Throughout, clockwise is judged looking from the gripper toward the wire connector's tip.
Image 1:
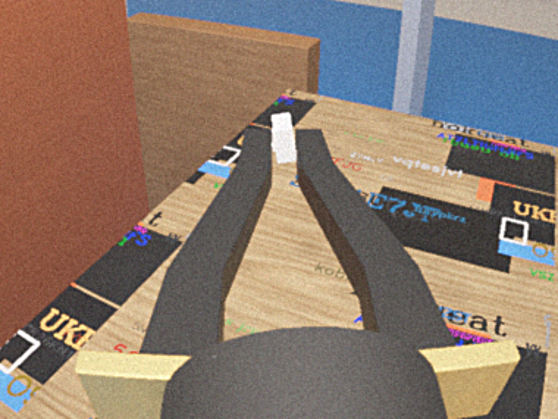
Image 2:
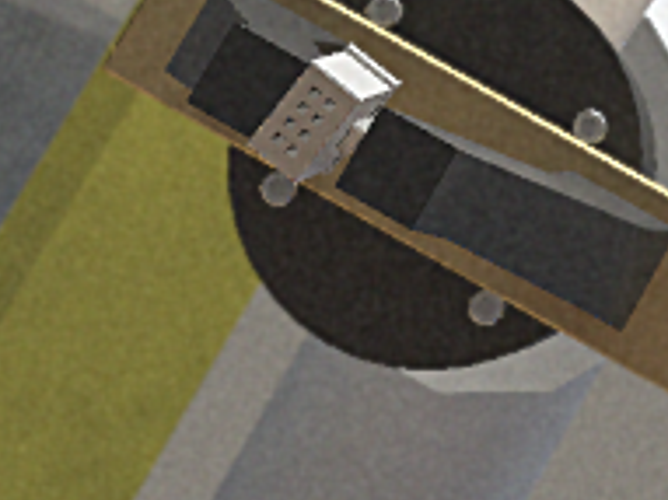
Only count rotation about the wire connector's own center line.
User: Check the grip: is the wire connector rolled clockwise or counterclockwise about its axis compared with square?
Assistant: counterclockwise
